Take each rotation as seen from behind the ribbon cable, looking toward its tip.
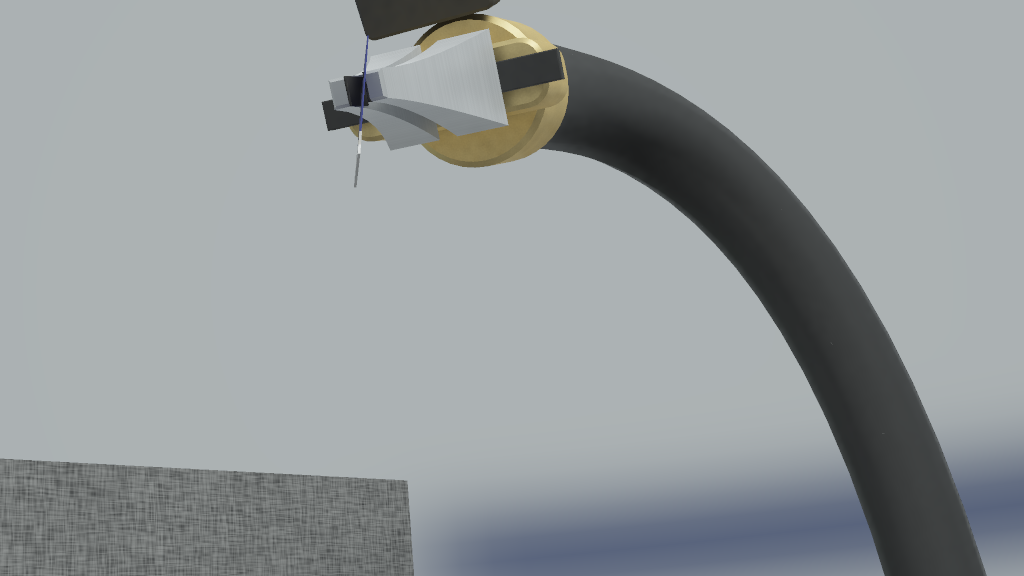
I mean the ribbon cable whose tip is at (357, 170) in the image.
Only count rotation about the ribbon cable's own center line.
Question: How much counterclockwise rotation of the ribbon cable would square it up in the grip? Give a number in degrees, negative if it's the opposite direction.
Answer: -28
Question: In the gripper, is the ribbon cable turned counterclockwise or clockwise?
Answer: Counterclockwise
